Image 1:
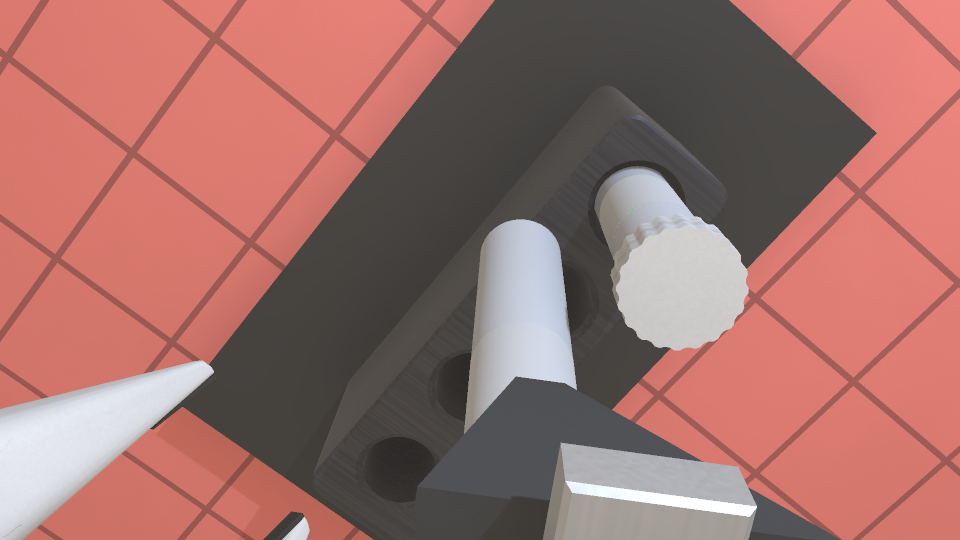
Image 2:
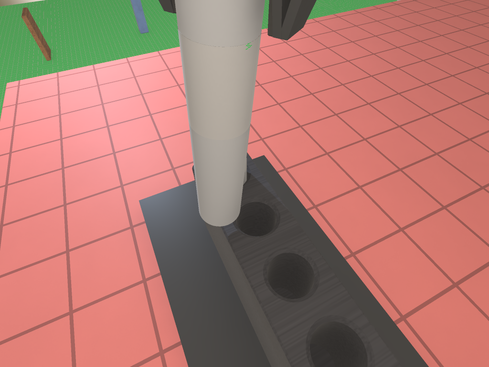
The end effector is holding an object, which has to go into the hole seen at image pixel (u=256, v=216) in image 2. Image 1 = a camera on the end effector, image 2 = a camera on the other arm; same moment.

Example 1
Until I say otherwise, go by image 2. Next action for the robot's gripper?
Tilt the object's tail end 5° left and 3° away from the camera, pivoting on its leading end. Move the object 18.3 mm right. Then push it straight in.
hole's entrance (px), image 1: x=552, y=302
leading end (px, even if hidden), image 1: x=520, y=255
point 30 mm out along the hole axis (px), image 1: x=558, y=346
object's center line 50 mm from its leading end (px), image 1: x=521, y=351
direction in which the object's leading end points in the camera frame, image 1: [0.03, -0.40, 0.92]
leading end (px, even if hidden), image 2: x=219, y=209
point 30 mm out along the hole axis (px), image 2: x=257, y=178
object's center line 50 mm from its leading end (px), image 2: x=219, y=133
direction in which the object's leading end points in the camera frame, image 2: [-0.07, 0.60, 0.80]
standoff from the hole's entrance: 8.9 mm
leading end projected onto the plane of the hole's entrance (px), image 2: x=221, y=218
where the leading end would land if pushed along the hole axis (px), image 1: x=519, y=245

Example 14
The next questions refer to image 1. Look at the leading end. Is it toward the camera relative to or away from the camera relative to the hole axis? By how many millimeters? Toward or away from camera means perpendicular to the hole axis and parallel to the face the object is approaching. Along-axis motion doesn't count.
toward, 17.0 mm

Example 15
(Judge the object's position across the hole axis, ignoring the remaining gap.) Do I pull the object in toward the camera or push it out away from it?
Push it out away from the camera, 17.0 mm.

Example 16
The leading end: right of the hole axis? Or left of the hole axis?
left

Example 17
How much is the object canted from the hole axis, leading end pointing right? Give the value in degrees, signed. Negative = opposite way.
1
